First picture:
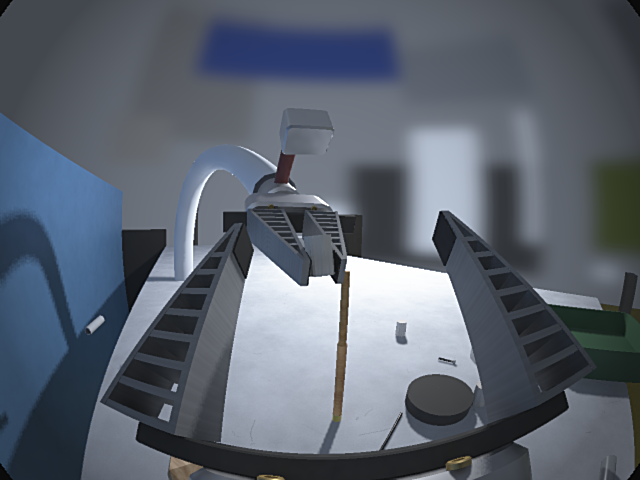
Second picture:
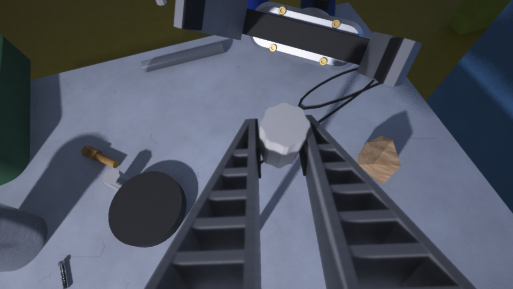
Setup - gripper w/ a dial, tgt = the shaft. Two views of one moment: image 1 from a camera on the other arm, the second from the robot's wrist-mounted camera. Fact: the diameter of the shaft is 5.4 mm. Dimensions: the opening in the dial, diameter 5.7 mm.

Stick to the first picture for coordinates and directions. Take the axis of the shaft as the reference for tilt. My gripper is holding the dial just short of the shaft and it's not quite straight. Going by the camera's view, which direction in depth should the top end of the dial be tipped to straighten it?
Toward the camera
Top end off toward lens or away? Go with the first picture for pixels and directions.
away
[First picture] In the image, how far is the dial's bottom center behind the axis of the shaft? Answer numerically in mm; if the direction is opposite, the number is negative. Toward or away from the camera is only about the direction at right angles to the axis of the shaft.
-18.5
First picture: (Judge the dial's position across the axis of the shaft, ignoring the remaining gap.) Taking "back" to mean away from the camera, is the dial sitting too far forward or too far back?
too far forward
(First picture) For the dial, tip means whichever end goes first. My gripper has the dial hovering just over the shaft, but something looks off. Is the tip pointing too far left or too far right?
Too far right.
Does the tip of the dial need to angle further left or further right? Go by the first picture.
Further left
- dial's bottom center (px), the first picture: (321, 274)
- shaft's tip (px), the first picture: (345, 271)
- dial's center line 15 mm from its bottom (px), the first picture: (318, 246)
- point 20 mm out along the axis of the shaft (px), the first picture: (347, 237)
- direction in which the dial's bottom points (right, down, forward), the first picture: [0.09, 1.00, 0.00]
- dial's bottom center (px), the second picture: (278, 149)
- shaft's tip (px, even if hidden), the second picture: (224, 183)
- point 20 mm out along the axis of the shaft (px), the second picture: (211, 160)
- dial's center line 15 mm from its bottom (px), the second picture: (282, 132)
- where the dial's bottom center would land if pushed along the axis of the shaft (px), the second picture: (278, 150)
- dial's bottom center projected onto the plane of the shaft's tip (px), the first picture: (321, 277)
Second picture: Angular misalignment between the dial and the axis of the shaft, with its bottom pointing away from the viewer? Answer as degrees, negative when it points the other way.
+7
